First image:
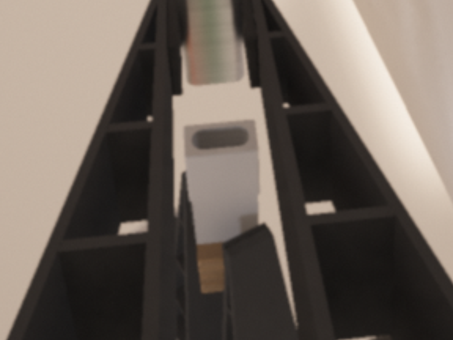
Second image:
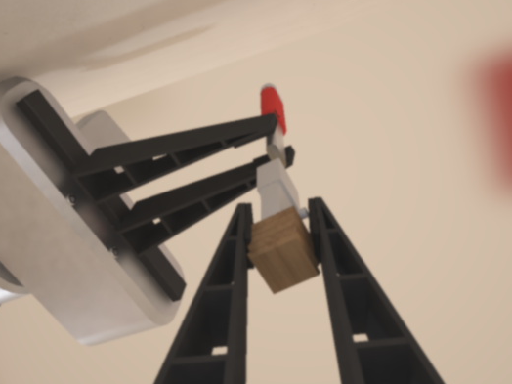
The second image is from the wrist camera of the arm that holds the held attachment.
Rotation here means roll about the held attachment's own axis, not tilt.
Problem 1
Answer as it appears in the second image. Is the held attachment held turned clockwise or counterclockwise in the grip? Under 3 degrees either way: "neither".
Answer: counterclockwise

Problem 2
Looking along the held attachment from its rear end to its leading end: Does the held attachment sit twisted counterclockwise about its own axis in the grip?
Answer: yes

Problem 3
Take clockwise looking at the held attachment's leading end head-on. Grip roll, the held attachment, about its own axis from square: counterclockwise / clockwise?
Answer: clockwise

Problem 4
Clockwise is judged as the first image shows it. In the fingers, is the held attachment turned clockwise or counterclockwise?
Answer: clockwise
